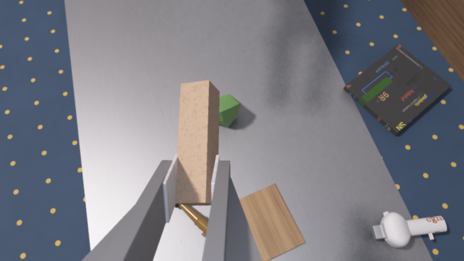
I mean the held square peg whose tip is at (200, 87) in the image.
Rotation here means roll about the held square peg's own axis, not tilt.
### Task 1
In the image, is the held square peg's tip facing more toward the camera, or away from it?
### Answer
Away

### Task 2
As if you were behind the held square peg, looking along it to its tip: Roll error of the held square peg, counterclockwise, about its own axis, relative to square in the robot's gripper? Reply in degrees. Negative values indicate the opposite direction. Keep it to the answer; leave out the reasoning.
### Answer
16.7
